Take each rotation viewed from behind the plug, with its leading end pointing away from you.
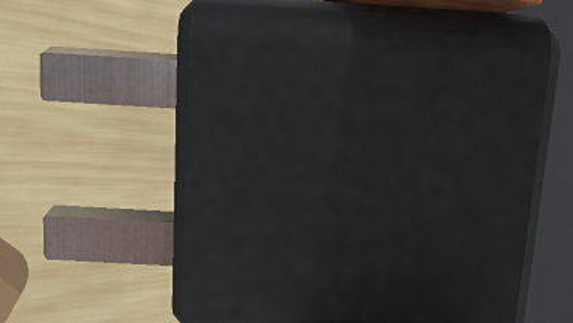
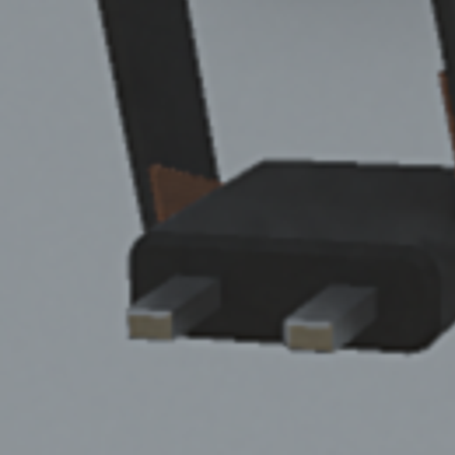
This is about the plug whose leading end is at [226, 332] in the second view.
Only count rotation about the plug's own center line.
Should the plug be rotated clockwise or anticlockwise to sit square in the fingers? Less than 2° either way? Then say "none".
Clockwise
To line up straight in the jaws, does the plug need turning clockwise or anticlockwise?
Clockwise
